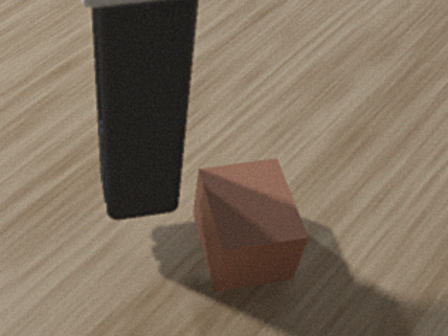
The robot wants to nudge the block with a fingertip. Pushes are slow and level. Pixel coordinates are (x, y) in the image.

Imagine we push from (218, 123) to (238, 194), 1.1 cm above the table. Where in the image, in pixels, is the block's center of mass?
(245, 224)

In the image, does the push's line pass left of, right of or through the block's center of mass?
Through it

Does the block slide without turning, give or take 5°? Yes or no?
Yes
